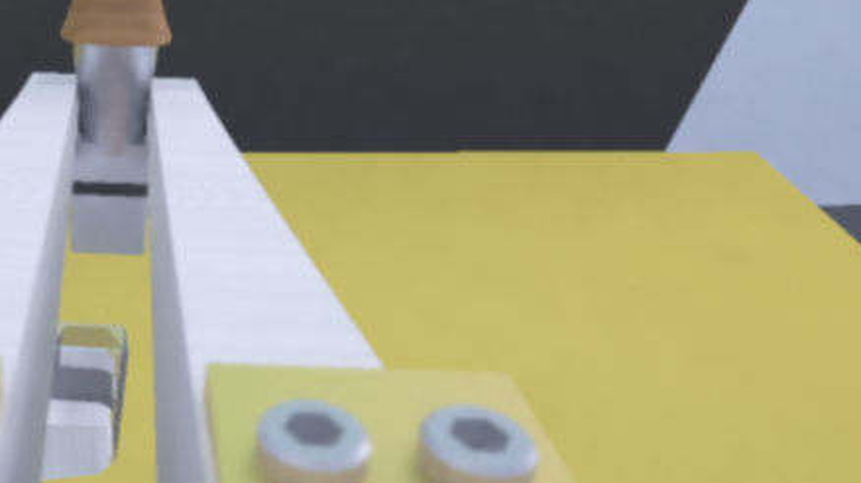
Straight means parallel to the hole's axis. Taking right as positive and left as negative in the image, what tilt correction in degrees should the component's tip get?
-3.3°
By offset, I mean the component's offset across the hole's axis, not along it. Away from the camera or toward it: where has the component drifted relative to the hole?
Toward it
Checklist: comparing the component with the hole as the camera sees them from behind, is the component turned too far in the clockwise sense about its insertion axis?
Yes
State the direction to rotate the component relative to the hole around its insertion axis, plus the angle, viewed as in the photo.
counterclockwise, 4.6°
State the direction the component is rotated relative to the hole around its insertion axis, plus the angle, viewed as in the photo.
clockwise, 4.6°
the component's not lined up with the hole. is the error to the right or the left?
to the right
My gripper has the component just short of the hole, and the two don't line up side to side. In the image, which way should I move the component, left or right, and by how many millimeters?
Left, 1.9 mm
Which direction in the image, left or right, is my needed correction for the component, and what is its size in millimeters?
Left, 1.9 mm
